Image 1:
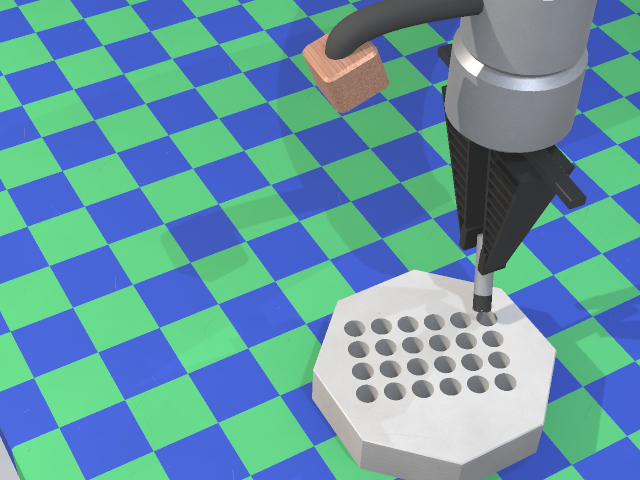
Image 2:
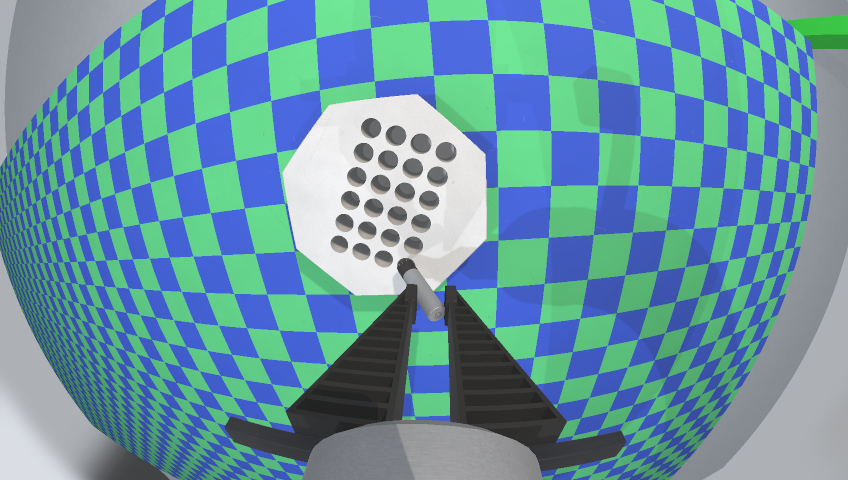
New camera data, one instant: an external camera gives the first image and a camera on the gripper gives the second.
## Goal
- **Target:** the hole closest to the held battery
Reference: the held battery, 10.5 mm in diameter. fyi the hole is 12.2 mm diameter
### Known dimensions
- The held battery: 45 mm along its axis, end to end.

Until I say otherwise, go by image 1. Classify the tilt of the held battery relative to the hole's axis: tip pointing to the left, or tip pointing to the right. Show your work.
Tip at x=481, y=310
10 mm back along its center line: x=482, y=293
If it were straight, that would be at x=484, y=298
The difference has a component of 2.1 px to the left
At about 1.79 px/mm, that's 2.1 / 1.79 = 1.2 mm
Its back end leans asin(1.2 / 10) = 7° that way, so its tip points to the right
Answer: right
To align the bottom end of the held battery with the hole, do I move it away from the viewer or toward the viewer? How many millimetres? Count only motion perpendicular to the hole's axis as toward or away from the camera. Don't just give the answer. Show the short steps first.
Image 1: tip at x=481, y=310, hole at x=486, y=318
Image 2: tip at x=404, y=265, hole at x=406, y=266
Let g be the gap along the axis, d the offset away from image 1's camera, and s the offset to the right in image 1
s ≈ -3.7 mm
In image 1 it looks 3.9 mm out along the axis: 0.66 g + 0.75 d = 3.9
In image 2 it looks -0.9 mm across the axis (right is positive): 0.89 d - 0.46 s = -0.9
Solving: g = 9.2 mm, d = -2.9 mm
Answer: 2.9 mm away
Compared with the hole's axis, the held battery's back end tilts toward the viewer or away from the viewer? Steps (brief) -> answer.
If it were straight, the held battery would be seen about 42° from end-on
It's seen about 72° from end-on
Its back end leans 72 - 42 = 30° away from the viewer, so its tip points toward the viewer
Answer: away
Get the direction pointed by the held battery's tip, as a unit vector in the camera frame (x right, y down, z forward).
[-0.03, 0.97, 0.25]
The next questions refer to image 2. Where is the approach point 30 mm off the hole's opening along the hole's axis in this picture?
x=401, y=289
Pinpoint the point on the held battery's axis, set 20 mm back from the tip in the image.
x=418, y=286
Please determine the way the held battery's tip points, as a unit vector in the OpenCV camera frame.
[-0.43, -0.52, 0.74]
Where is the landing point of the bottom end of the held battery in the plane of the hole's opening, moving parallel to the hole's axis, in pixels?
x=406, y=259
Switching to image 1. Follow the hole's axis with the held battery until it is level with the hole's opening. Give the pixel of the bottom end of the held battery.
x=479, y=320
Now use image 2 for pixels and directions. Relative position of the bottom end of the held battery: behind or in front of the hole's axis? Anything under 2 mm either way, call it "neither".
in front
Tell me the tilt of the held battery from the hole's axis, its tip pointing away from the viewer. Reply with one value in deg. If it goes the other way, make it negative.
-8
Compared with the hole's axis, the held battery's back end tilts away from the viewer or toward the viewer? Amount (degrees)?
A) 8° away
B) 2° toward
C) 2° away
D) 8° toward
A
